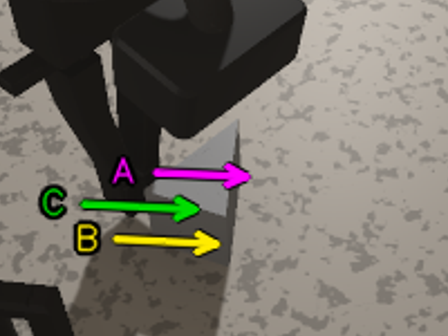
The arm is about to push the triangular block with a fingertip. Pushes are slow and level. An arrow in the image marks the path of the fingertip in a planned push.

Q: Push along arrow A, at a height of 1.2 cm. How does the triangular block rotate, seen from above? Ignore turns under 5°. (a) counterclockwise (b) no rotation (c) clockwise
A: c
